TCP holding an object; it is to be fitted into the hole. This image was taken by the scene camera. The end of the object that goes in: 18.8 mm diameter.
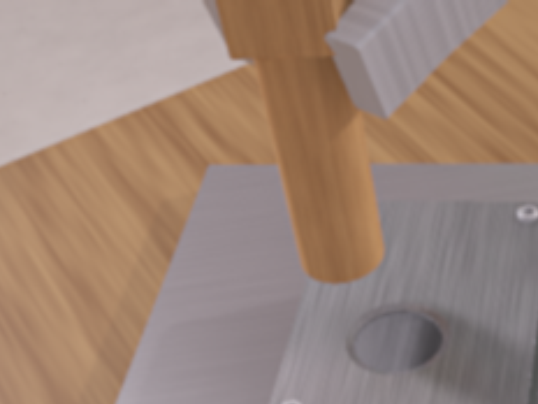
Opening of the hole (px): (397, 337)
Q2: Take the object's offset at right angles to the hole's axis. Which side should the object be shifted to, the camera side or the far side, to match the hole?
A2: The camera side, 14.6 mm.
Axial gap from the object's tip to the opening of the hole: 13.5 mm
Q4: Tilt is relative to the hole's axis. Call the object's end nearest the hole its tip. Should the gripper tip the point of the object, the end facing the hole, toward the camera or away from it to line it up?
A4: Toward the camera
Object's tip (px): (342, 254)
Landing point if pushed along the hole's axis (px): (349, 301)
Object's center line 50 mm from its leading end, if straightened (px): (309, 49)
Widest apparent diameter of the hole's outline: 89 px
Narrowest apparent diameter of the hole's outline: 60 px
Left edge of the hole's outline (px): (353, 344)
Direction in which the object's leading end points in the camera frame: [0.16, 0.59, 0.79]
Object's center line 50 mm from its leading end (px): (302, 54)
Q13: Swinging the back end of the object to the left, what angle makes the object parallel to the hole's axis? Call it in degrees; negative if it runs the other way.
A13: -1.7
